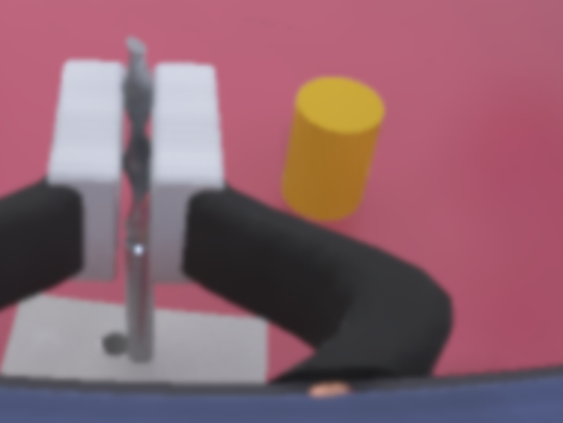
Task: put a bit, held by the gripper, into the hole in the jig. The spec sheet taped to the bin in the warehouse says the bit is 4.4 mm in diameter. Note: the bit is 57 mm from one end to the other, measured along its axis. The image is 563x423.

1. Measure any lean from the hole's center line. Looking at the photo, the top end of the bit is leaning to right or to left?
left
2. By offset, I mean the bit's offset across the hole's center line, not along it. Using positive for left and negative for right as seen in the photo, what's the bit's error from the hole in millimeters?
-4.1 mm
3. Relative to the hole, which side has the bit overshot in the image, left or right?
Right
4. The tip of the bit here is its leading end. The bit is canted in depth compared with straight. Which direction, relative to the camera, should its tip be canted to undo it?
Away from the camera
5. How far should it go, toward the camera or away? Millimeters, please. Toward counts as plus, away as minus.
-2.5 mm
